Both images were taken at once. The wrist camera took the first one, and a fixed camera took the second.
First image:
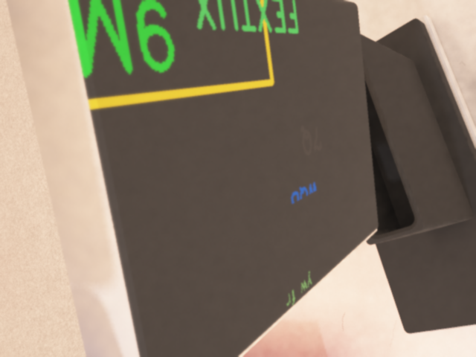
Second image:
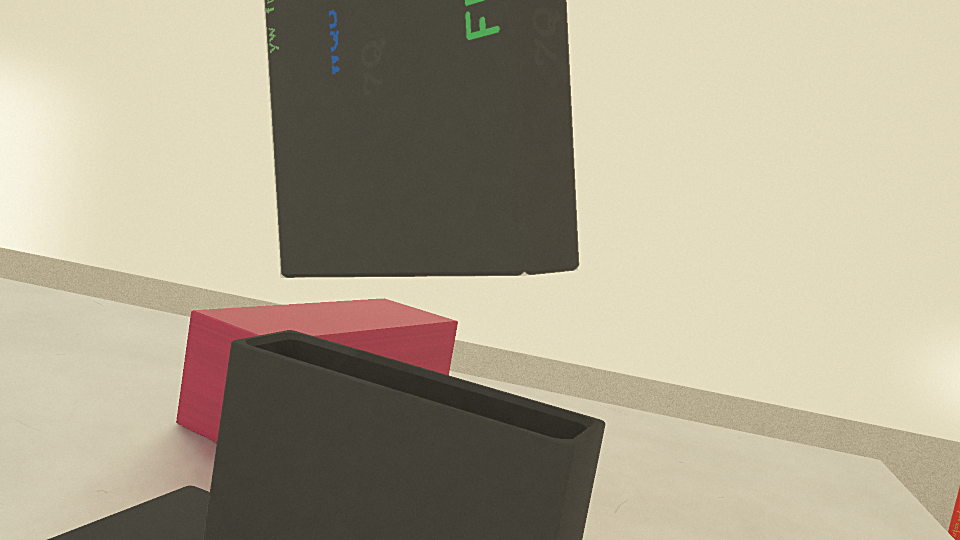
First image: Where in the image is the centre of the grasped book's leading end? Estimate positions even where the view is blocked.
[345, 122]
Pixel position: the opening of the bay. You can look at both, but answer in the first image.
[359, 135]
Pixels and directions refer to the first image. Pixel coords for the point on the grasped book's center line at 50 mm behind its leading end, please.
[277, 145]
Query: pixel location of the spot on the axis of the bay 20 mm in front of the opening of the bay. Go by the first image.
[336, 131]
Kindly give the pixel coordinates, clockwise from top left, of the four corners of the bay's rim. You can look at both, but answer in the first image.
[311, 60], [348, 37], [415, 224], [371, 237]
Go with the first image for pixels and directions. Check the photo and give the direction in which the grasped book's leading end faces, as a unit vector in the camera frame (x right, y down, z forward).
[0.58, -0.23, 0.78]
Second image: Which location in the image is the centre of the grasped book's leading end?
[414, 274]
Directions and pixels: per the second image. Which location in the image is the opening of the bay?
[413, 379]
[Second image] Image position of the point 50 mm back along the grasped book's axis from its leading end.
[402, 56]
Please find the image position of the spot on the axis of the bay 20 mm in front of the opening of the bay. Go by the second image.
[426, 299]
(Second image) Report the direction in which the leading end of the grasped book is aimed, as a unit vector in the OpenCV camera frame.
[0.05, 1.00, 0.04]
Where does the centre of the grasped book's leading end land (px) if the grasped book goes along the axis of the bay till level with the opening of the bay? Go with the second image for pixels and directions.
[396, 384]
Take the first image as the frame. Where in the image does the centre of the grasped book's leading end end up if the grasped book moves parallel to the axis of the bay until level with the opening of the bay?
[376, 128]
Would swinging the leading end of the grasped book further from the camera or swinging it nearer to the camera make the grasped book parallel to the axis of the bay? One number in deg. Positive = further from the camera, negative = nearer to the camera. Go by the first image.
-8
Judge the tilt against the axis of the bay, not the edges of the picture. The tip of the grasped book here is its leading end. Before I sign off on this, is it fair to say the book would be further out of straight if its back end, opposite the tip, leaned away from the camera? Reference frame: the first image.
No
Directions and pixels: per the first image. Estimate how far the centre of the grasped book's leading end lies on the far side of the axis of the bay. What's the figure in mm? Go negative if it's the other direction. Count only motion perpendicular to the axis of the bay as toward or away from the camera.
-7
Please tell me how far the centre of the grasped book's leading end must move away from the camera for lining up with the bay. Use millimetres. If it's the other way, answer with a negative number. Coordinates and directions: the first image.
7
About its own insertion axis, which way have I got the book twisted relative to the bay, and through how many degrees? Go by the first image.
Clockwise, through 20 degrees.
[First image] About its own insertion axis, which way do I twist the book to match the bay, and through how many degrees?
Counterclockwise, through 20 degrees.
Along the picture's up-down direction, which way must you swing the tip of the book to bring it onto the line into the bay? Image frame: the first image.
Downward
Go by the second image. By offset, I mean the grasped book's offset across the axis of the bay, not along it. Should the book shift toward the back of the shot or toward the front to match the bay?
Toward the back
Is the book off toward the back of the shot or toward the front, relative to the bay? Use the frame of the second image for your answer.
Toward the front
